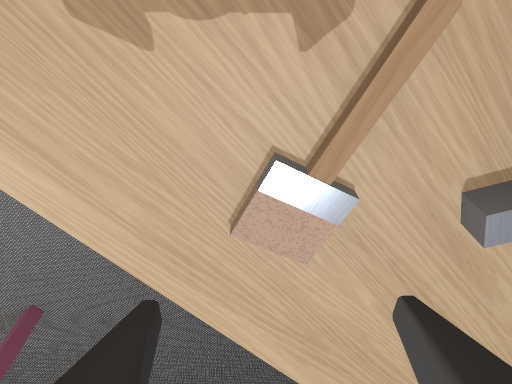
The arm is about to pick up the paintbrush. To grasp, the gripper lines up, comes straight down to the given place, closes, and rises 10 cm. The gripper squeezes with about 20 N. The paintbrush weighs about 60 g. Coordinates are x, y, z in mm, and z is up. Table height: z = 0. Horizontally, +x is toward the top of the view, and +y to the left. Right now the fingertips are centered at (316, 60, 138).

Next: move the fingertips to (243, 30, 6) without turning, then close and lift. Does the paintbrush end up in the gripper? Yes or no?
No

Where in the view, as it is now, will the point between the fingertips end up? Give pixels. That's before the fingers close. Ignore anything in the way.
(298, 232)

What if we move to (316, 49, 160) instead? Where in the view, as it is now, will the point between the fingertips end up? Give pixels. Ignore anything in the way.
(324, 378)

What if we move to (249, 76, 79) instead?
(237, 303)
